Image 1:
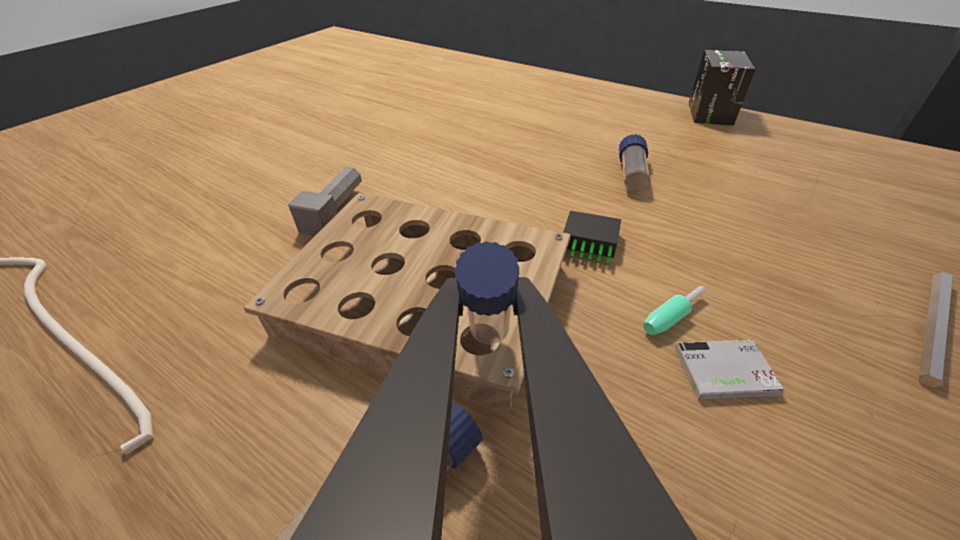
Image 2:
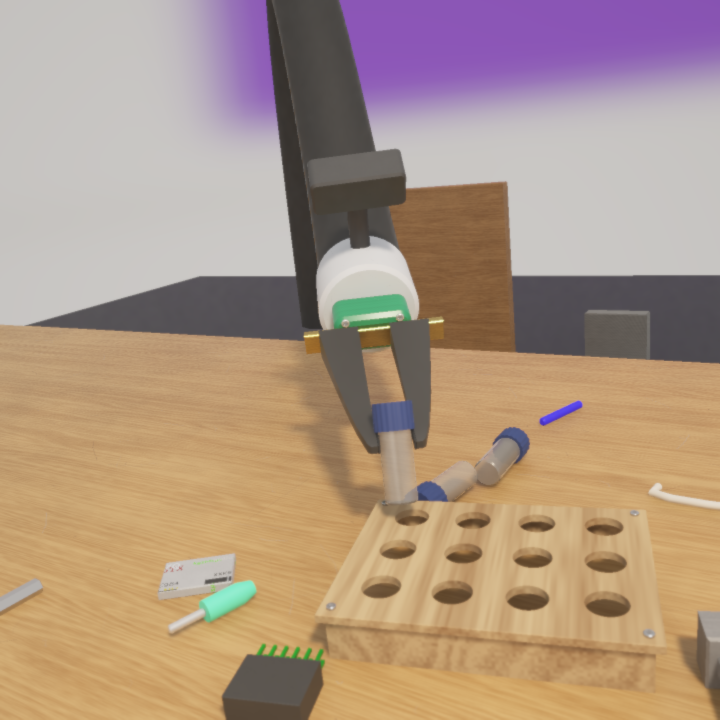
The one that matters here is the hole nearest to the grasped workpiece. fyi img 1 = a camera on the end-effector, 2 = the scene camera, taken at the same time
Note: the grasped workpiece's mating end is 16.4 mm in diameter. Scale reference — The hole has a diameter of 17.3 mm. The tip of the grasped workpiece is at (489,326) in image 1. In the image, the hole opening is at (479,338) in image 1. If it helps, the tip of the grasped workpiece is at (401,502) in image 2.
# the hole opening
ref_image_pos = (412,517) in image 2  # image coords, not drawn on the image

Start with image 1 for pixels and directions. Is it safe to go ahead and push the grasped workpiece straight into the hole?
No. Tilt the grasped workpiece's tail end 19° away from the viewer, pivoting on its bottom. Shift the grasped workpiece 4 mm to the left. Then push it straight in.

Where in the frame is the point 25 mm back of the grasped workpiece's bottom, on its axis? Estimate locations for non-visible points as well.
(488,301)

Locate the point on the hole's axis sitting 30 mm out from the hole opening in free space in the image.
(478,290)

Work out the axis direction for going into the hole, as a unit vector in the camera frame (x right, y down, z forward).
[0.02, 0.73, 0.68]

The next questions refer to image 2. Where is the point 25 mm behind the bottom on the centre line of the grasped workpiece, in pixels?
(396,452)

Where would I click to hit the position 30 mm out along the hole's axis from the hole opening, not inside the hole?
(406,462)

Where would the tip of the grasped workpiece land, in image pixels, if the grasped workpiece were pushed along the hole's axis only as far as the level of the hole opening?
(403,518)

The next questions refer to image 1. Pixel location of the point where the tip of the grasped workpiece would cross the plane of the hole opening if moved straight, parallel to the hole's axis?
(489,339)

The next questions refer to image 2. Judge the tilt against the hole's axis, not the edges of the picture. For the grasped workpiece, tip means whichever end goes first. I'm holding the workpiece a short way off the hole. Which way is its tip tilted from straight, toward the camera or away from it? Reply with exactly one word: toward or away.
toward

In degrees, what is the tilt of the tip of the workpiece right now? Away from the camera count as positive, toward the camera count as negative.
-19°
